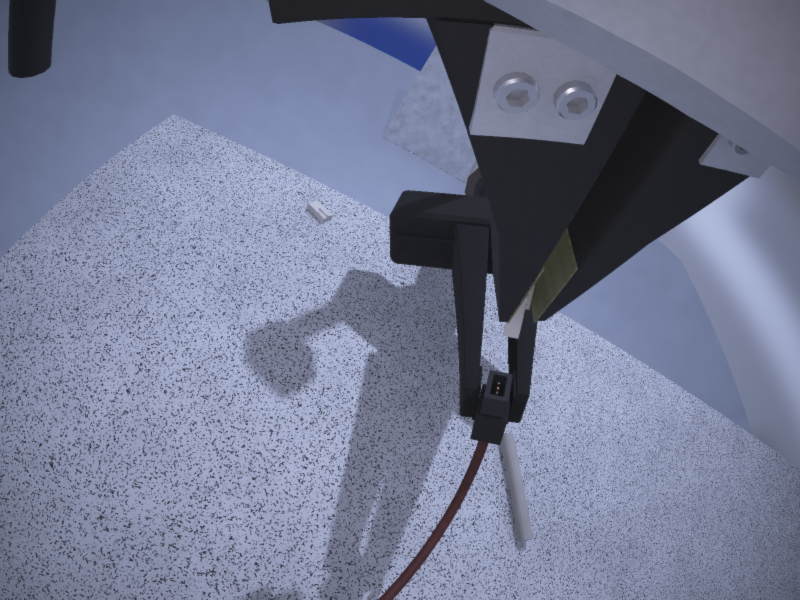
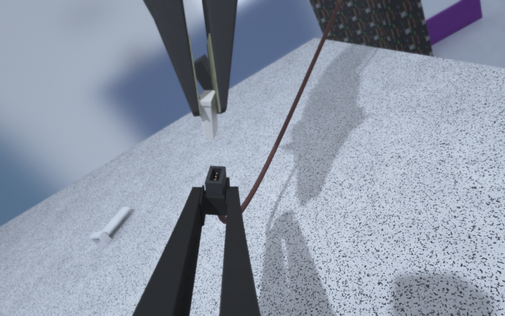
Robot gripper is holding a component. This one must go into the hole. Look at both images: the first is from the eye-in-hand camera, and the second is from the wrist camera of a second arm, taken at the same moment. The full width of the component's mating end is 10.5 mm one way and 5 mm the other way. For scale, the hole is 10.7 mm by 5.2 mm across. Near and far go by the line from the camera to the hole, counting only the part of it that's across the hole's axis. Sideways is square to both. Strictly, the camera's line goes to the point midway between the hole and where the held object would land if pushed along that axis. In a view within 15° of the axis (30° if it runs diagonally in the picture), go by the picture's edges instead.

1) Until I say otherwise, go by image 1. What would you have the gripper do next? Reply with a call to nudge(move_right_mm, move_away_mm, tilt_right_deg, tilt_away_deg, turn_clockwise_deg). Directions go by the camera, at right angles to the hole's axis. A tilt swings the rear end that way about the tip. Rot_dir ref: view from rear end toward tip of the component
nudge(0.0, 0.0, 0, 0, 0)

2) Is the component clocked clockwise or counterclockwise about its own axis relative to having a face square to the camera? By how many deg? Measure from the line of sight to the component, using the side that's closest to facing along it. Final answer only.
counterclockwise, 2°

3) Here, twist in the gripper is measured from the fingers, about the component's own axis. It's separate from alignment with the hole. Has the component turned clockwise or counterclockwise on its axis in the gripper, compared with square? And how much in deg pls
clockwise, 19°
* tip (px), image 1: (512, 328)
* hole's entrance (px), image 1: (498, 385)
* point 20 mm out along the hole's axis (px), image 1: (508, 343)
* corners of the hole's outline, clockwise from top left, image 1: (493, 374), (507, 376), (504, 396), (489, 394)
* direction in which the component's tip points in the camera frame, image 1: [-0.02, 0.83, 0.56]
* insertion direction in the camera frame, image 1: [-0.01, 0.83, 0.56]
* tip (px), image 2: (211, 133)
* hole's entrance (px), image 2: (215, 174)
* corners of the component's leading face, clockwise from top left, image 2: (208, 127), (218, 128), (214, 139), (204, 139)
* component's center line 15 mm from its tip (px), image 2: (208, 105)
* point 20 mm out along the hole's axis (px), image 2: (212, 144)
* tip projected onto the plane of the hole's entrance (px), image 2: (215, 174)
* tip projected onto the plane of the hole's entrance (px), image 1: (498, 385)
